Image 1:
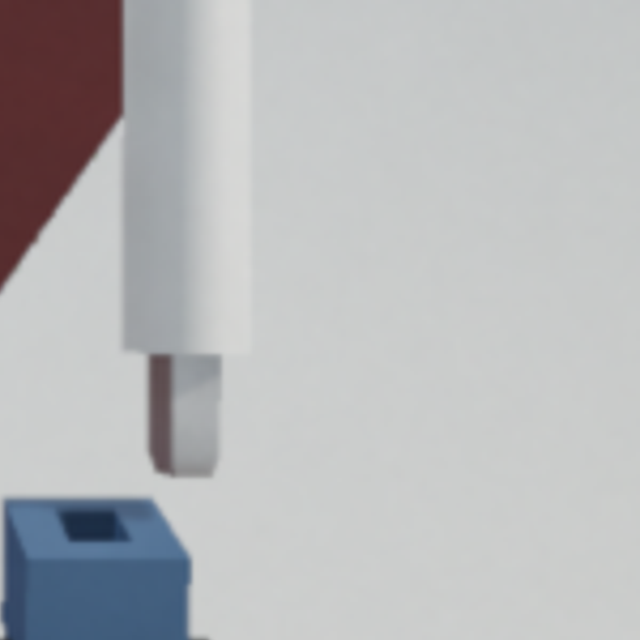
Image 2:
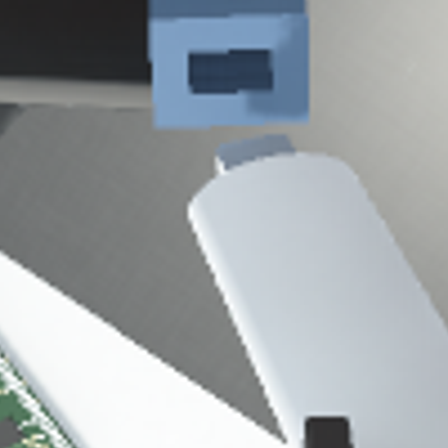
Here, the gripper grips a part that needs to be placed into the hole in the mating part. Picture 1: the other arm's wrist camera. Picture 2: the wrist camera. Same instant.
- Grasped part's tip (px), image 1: (183, 475)
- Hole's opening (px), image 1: (93, 526)
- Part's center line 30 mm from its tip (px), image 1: (185, 49)
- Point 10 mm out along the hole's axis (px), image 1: (96, 386)
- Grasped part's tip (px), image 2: (249, 151)
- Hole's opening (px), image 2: (230, 71)
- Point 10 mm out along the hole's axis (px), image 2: (233, 122)
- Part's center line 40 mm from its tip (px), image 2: (377, 400)
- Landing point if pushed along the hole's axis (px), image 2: (247, 134)
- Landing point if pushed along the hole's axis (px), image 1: (181, 520)
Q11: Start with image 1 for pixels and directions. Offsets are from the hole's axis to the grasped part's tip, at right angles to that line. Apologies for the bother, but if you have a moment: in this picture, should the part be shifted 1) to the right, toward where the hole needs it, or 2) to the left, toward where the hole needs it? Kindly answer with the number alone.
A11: 2
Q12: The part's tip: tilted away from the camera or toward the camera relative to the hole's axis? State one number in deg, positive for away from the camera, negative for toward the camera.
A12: -11.5
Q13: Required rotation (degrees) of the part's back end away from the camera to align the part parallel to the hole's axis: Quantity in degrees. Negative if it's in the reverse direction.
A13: -11.5
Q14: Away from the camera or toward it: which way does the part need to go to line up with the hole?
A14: toward
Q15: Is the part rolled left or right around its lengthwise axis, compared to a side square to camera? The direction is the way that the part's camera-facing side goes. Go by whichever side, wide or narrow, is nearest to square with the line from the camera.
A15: Right
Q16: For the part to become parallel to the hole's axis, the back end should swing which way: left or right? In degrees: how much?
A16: Right, 1.5°
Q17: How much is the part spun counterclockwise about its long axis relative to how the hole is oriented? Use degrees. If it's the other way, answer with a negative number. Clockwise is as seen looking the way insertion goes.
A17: 4.2
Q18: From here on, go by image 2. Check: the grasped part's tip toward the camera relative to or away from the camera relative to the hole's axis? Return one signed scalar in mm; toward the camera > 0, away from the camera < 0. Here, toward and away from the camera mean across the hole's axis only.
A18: -6.5
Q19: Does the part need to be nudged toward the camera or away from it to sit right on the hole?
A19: Toward it
